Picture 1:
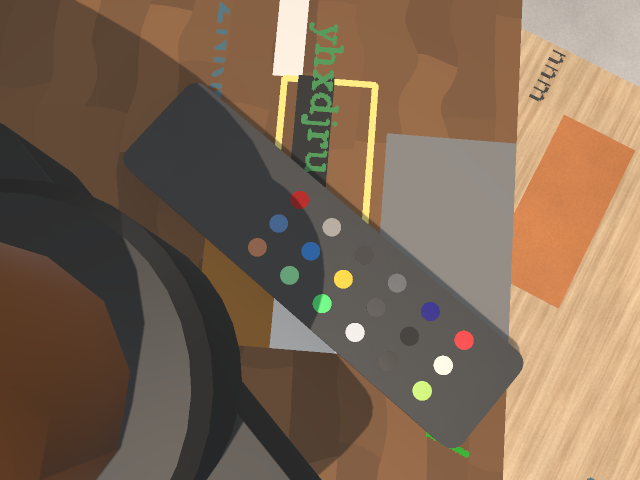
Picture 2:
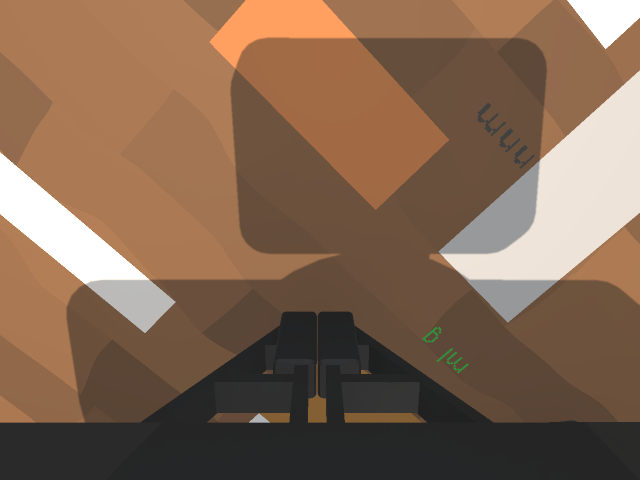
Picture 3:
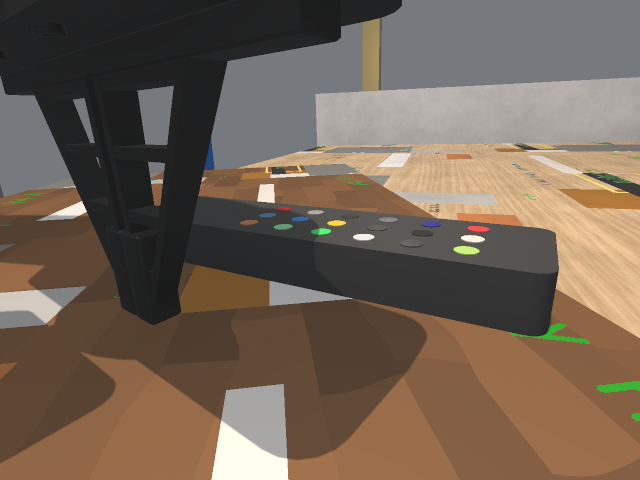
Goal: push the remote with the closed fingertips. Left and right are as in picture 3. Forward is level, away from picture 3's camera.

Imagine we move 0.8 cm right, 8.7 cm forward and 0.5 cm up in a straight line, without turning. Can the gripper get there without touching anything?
No
